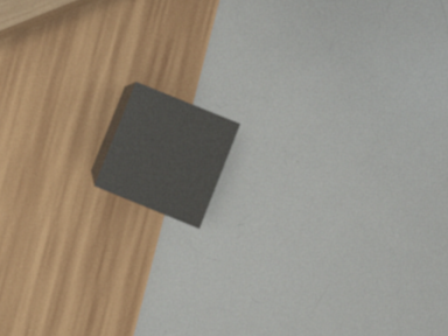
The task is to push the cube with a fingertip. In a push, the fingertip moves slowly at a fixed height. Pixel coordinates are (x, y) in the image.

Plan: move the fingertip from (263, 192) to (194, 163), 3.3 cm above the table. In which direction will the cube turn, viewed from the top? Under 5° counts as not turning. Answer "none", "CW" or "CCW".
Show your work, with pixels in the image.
In the image, it goes mostly left.
The center of mass is at (157, 149). Projected to the push's height, it's at (164, 153).
The push's line passes through the center of mass.
Pushing left, through the center of mass, slides it with almost no turn.
Answer: none
